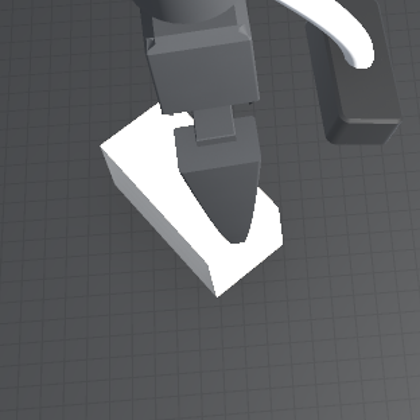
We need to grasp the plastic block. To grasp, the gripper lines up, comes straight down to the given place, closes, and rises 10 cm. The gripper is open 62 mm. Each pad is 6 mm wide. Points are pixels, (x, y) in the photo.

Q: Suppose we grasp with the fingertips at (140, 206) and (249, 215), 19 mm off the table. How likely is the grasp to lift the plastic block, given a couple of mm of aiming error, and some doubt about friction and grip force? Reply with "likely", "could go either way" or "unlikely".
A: unlikely
